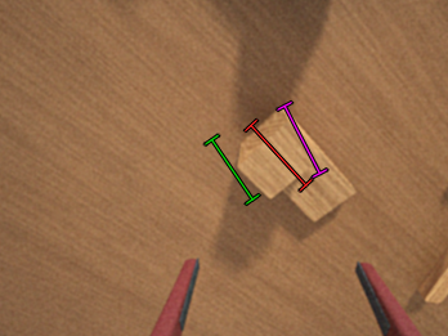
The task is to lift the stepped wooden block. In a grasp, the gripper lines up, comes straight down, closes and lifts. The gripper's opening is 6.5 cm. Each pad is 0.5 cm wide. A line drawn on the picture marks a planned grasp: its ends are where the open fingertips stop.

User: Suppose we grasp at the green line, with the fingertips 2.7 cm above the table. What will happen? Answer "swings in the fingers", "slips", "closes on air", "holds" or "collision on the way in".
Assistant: closes on air
